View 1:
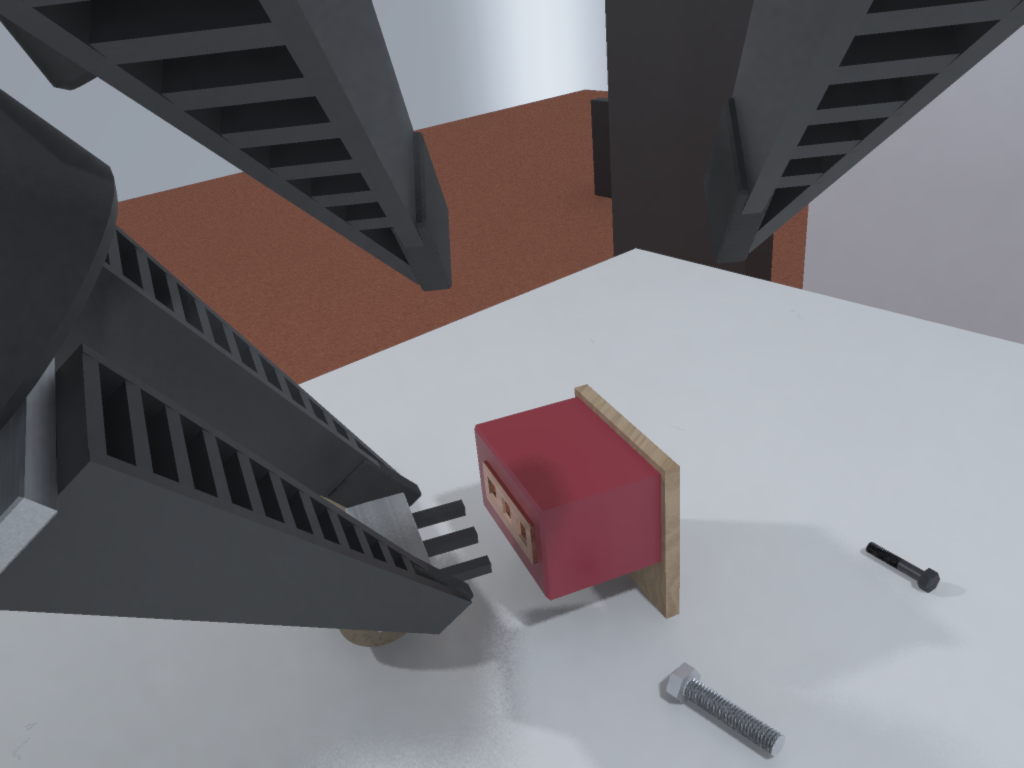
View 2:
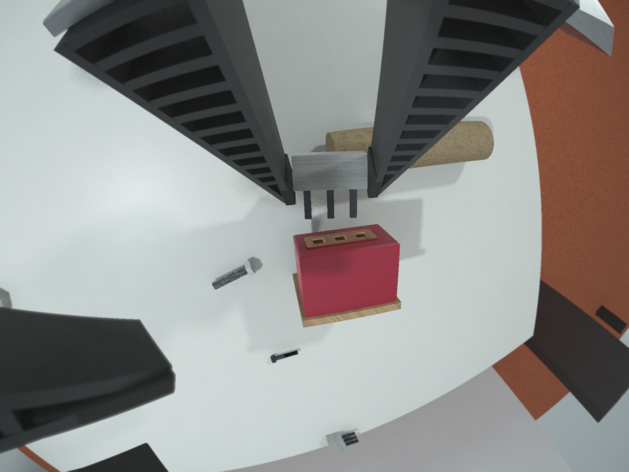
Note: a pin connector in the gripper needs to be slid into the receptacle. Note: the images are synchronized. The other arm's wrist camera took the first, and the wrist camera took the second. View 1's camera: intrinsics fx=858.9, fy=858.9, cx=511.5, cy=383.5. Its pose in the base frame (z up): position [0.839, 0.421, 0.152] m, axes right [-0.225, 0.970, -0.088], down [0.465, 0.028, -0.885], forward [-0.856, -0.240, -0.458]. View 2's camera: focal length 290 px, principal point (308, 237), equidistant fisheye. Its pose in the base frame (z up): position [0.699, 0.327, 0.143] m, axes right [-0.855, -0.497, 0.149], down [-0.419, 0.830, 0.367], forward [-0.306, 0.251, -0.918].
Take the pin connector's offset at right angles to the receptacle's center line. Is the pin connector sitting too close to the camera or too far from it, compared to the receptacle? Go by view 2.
Too far
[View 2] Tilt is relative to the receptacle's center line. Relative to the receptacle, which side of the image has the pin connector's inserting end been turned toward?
Left
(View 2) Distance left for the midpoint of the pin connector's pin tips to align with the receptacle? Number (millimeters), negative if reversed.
-4.4
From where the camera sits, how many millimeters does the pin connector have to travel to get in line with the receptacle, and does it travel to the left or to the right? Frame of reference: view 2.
4.4 mm, to the right
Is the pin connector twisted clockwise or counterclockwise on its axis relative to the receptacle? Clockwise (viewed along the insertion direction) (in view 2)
Clockwise
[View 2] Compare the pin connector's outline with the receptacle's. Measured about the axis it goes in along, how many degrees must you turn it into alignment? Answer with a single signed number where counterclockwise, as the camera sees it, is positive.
+10 degrees
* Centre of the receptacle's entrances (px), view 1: (506, 510)
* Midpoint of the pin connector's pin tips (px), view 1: (476, 534)
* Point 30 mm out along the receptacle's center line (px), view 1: (410, 540)
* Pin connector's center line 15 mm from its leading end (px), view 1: (427, 548)
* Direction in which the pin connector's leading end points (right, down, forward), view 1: [0.94, -0.23, 0.26]
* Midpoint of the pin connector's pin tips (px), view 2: (330, 217)
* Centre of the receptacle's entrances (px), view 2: (340, 237)
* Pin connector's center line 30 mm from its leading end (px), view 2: (329, 161)
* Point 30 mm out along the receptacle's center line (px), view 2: (337, 183)
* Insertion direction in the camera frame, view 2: [0.09, 0.92, 0.38]
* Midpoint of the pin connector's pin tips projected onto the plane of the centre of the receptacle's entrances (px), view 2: (332, 237)
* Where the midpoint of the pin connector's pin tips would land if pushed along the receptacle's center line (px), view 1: (512, 523)
